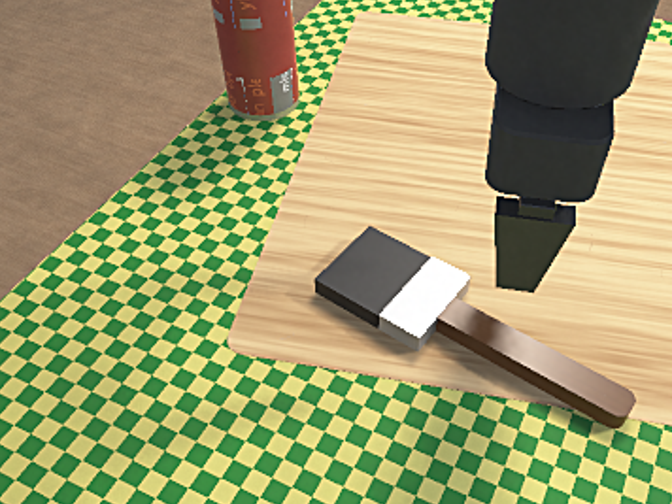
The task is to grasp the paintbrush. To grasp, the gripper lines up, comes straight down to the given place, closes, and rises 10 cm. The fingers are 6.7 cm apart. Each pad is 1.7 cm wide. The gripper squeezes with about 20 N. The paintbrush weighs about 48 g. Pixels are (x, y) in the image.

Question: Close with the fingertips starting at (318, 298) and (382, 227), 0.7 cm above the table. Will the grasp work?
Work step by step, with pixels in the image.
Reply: Way in: clear.
The fingers overlap it by 0.5 cm from their tips.
Width at the pads: 5.3 cm
Once gripped, the pads press on it head-on.
Weight: about 48 g
Center of mass: (441, 311), 6.3 cm horizontally from the middle of where it's gripped
The pads can hold that.
Answer: Yes.
